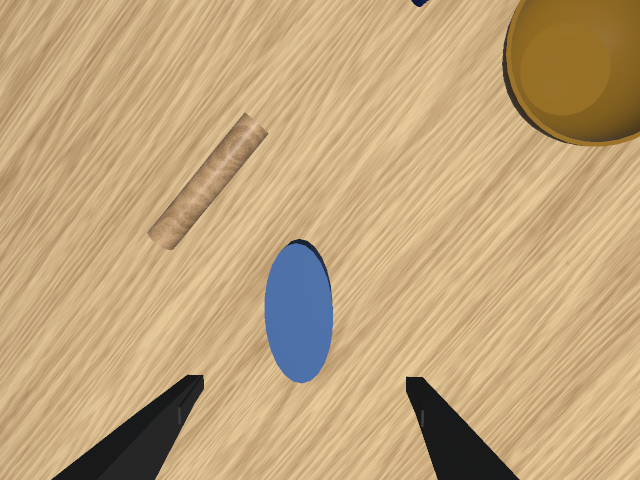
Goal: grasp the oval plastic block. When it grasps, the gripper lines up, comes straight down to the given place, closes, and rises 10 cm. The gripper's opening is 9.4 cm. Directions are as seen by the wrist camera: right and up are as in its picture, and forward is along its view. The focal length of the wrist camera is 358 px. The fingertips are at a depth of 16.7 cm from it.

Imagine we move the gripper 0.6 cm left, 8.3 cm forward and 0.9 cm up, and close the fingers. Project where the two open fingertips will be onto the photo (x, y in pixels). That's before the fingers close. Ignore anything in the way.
(233, 322) and (368, 323)

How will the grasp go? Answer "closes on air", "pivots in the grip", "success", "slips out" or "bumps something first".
closes on air

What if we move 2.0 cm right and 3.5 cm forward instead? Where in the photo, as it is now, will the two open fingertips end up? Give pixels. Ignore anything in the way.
(259, 357) and (426, 358)

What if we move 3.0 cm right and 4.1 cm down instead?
(268, 469) and (471, 472)

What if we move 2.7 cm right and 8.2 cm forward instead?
(280, 335) and (415, 336)
